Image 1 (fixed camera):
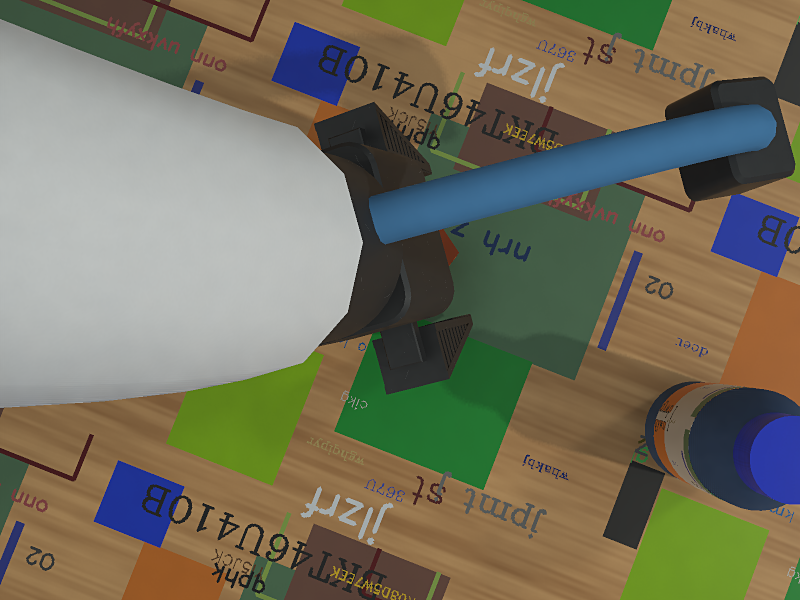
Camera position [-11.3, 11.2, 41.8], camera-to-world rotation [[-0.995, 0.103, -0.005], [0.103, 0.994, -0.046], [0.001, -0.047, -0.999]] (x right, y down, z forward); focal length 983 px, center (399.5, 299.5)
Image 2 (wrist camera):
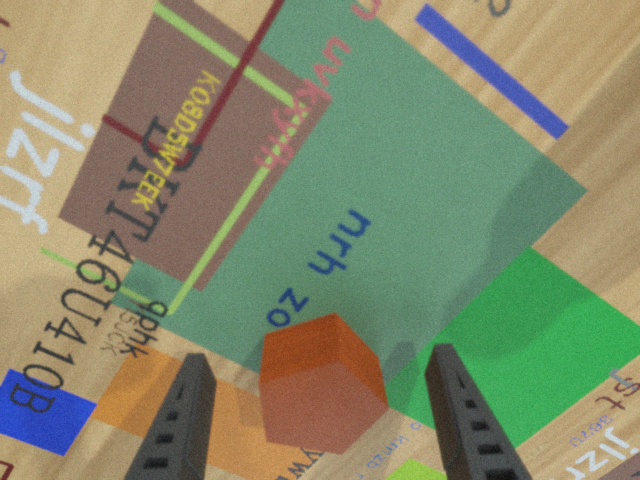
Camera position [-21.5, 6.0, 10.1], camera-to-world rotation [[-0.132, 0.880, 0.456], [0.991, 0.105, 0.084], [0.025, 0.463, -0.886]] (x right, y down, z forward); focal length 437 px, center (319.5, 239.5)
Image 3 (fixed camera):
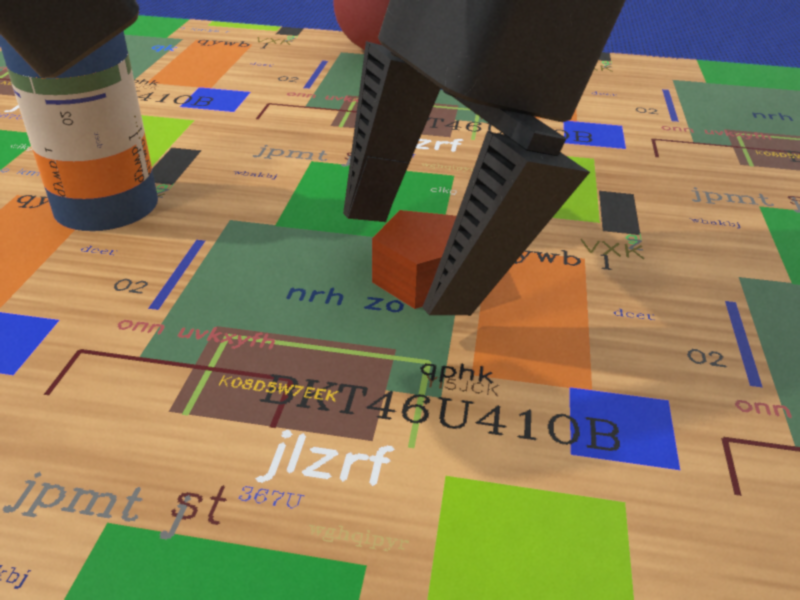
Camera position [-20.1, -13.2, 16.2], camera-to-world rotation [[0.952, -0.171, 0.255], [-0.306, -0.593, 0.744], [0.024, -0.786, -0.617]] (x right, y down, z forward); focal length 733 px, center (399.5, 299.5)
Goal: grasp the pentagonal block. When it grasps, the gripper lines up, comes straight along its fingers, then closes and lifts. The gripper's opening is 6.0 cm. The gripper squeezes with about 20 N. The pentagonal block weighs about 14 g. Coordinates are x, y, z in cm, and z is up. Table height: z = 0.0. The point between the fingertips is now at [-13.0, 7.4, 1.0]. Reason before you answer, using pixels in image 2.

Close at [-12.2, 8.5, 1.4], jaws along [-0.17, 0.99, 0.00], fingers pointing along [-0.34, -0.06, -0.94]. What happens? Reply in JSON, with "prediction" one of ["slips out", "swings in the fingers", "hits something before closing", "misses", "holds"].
Open fingertips: [247, 404] and [463, 394]
Their height above the table: 1.4 cm
Way in: clear.
The fingers overlap it by 0.9 cm from their tips.
Width at the pads: 3.3 cm
Once gripped, the pads press on it head-on.
Weight: about 14 g
Center of mass: [318, 384]
The pads can hold that.
Answer: {"prediction": "holds"}
